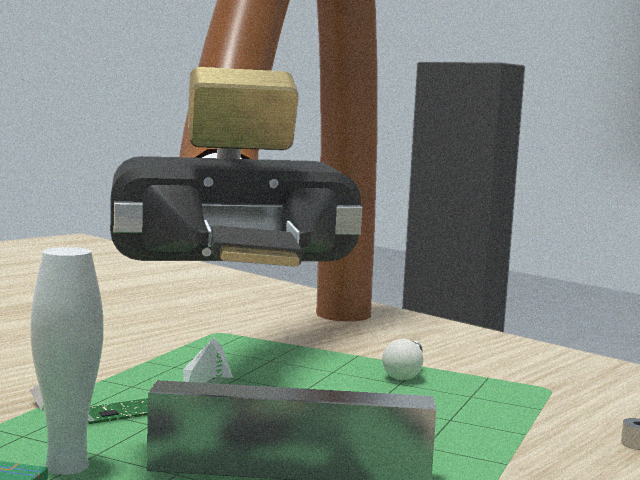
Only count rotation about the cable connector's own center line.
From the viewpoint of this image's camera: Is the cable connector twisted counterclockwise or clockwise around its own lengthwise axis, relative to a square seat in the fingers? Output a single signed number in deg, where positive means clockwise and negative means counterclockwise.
4
